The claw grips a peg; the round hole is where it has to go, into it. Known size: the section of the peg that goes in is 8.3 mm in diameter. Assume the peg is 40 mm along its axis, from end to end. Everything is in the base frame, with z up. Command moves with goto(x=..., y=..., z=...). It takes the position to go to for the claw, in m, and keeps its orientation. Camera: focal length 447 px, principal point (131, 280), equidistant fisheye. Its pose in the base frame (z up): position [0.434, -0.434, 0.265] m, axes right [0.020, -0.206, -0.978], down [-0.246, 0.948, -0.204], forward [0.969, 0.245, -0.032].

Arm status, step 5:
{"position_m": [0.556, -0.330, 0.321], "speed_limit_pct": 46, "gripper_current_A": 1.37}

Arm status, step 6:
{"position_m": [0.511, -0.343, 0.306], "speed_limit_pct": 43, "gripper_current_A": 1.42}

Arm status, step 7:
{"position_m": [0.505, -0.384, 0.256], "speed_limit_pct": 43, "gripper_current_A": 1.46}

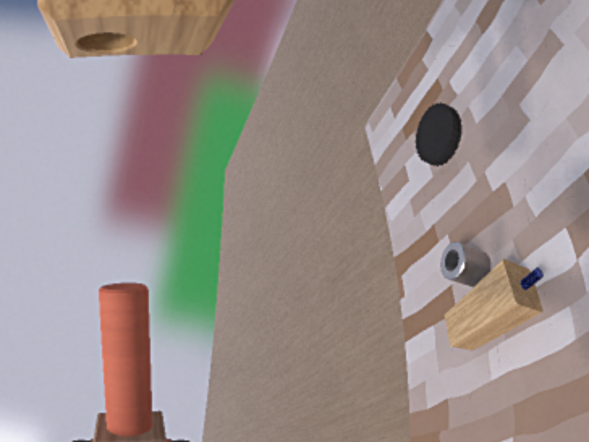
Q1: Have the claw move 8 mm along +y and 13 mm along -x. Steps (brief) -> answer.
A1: Now at [0.505, -0.384, 0.256]
Move by [-0.013, 0.008, 0.000]
x: 0.505 - 0.013 = 0.492
y: -0.384 + 0.008 = -0.376
z: 0.256 + 0.000 = 0.256
Answer: goto(x=0.492, y=-0.376, z=0.256)
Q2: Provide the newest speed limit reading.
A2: 43%
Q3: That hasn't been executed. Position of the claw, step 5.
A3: [0.556, -0.330, 0.321]
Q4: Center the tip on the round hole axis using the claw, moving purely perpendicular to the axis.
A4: goto(x=0.507, y=-0.383, z=0.258)
